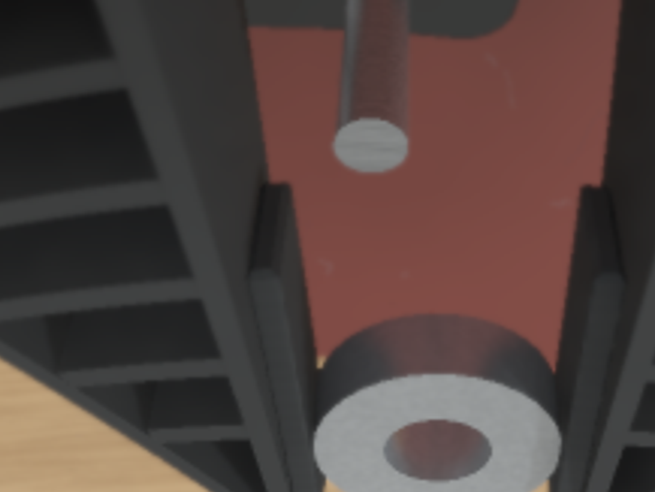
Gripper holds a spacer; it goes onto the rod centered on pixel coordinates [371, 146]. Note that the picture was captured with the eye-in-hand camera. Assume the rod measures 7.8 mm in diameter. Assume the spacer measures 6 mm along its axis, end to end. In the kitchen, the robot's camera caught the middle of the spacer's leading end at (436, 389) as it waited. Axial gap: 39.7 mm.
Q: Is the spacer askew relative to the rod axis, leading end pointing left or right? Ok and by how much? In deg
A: Left, 1°
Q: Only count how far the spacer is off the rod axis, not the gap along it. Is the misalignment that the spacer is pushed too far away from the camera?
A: No
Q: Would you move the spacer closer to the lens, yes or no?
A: No
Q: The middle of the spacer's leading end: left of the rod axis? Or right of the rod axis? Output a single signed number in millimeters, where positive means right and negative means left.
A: 6.4
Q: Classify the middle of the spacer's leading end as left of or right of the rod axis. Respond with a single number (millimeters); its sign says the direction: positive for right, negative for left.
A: 6.4
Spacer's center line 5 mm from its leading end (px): (437, 437)
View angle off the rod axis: 37°
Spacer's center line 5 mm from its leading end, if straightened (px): (436, 437)
